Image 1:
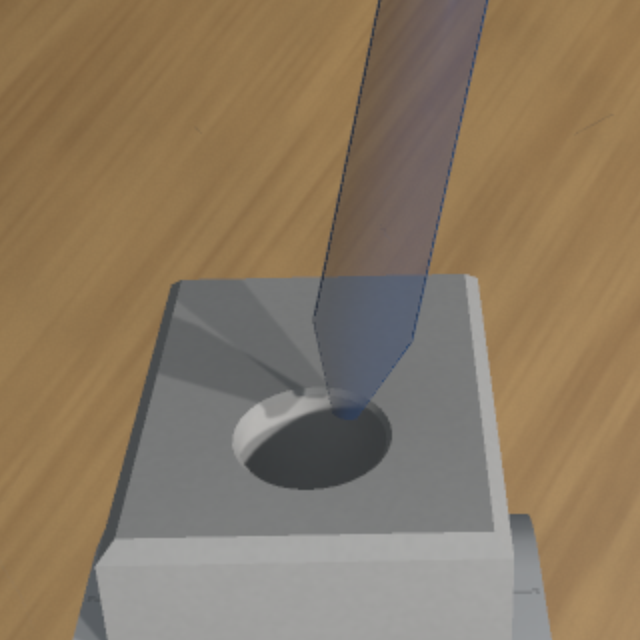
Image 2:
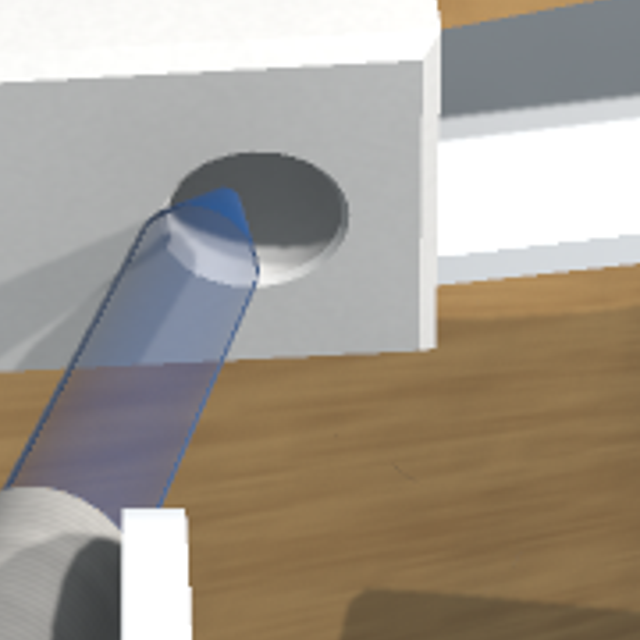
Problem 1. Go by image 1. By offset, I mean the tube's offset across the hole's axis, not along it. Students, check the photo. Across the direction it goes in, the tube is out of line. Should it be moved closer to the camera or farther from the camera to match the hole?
Closer

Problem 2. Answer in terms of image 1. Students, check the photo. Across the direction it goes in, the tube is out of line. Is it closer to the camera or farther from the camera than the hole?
Farther

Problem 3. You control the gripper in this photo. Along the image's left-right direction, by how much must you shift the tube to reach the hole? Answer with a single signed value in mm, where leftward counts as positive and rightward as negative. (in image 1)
+2.7 mm

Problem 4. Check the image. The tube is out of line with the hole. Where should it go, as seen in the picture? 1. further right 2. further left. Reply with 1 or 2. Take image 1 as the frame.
2

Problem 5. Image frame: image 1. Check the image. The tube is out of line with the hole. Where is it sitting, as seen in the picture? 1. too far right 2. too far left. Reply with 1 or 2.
1

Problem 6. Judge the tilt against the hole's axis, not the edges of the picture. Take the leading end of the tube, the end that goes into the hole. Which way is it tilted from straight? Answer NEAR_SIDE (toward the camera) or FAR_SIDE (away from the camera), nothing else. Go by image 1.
NEAR_SIDE

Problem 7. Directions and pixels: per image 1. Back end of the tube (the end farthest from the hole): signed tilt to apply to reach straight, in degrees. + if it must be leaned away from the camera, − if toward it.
-15.8°

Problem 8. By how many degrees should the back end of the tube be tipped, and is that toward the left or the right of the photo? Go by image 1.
14.2°, toward the left.

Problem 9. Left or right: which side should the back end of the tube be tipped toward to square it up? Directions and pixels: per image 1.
Left
